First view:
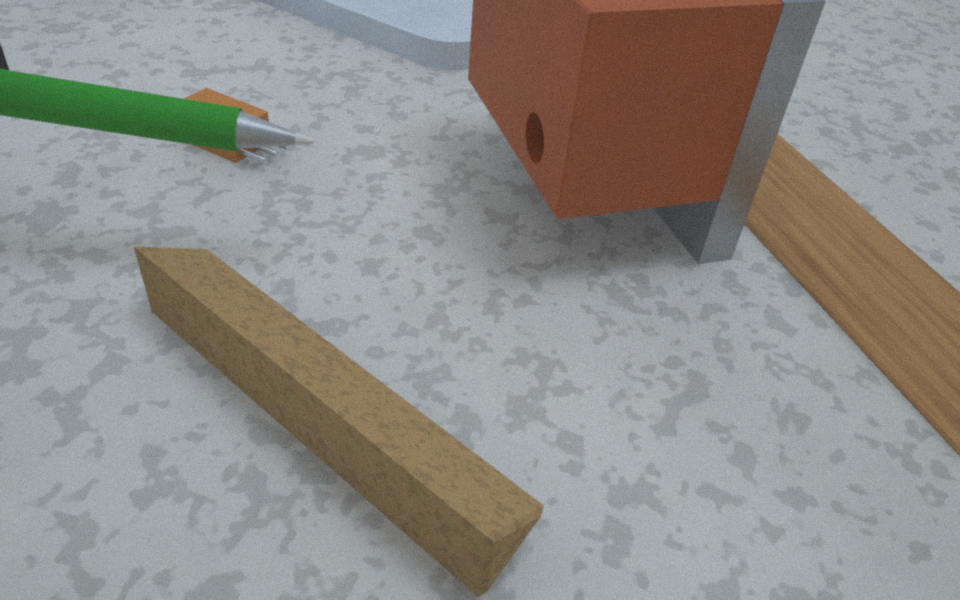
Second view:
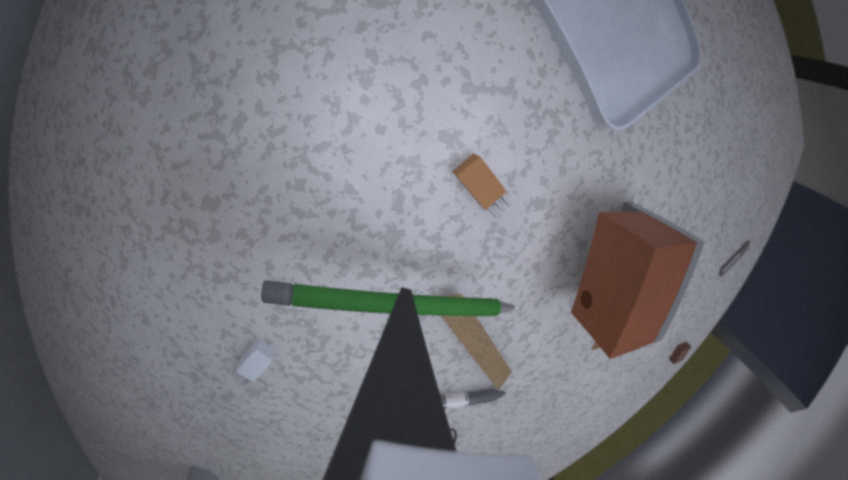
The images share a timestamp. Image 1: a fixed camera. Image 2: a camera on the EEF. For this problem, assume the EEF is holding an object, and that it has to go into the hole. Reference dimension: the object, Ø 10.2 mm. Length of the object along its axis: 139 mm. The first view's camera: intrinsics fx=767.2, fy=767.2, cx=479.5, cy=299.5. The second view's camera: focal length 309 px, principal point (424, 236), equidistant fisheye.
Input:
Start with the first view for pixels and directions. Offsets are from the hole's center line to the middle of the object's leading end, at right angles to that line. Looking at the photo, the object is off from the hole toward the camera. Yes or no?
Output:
No
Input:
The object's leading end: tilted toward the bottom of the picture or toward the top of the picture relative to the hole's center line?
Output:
Down
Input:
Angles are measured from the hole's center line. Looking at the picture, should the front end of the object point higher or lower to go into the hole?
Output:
higher
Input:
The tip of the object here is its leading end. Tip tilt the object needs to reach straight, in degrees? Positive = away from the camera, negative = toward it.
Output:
+9°
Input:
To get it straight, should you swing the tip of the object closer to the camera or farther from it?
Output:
farther
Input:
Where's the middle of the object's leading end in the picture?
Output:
(314, 141)
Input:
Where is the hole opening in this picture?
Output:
(534, 138)
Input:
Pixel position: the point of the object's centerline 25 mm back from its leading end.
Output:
(206, 124)
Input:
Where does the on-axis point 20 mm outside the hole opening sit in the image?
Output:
(459, 145)
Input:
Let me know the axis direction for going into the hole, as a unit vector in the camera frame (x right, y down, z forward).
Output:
[0.95, -0.14, 0.27]
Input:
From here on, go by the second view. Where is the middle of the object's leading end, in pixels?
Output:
(518, 307)
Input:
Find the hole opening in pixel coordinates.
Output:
(586, 299)
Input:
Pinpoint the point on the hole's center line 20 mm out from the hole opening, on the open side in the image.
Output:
(563, 304)
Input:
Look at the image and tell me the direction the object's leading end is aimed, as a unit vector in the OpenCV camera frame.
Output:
[0.91, 0.13, 0.39]
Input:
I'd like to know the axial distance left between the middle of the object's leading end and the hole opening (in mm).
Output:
55 mm
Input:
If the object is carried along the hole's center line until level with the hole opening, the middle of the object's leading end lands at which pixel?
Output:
(589, 295)
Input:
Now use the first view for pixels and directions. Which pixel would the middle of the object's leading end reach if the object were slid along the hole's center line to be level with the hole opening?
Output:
(529, 123)
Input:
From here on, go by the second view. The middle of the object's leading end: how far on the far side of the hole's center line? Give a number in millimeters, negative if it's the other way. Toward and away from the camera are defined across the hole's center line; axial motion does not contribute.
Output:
-4
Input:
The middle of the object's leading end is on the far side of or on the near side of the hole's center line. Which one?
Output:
Near side
